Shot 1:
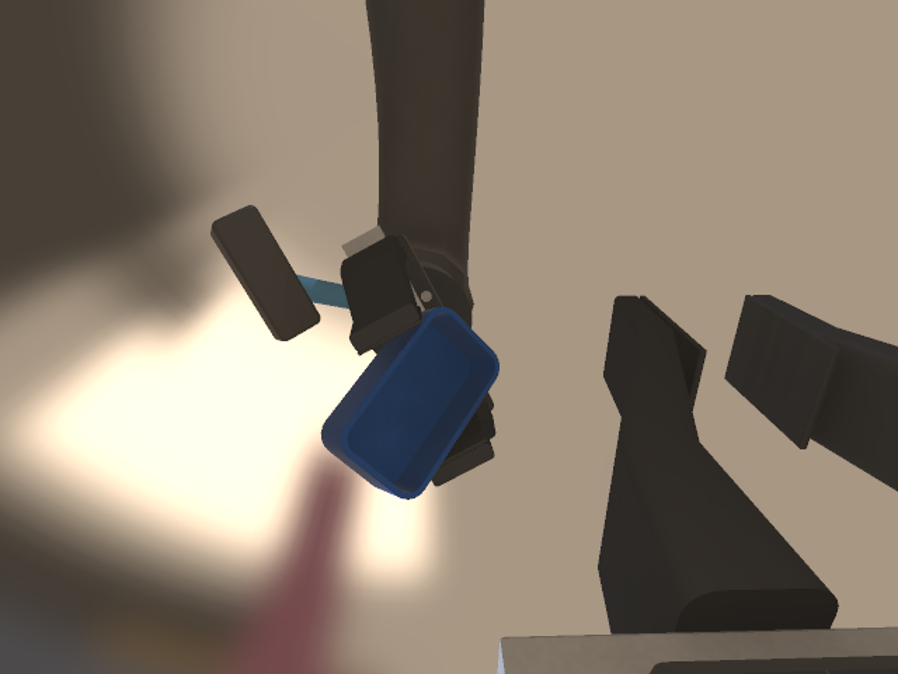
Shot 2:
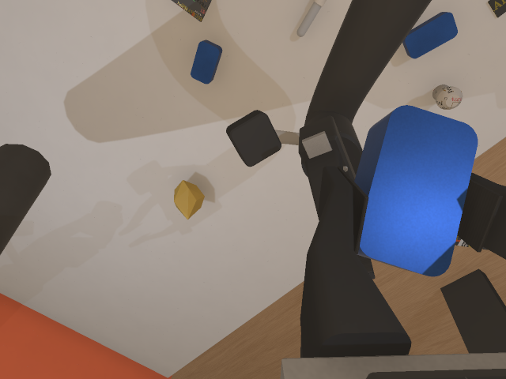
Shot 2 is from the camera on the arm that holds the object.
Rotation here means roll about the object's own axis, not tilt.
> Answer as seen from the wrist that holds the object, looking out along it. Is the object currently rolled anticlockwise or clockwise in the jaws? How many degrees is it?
Clockwise, 18°
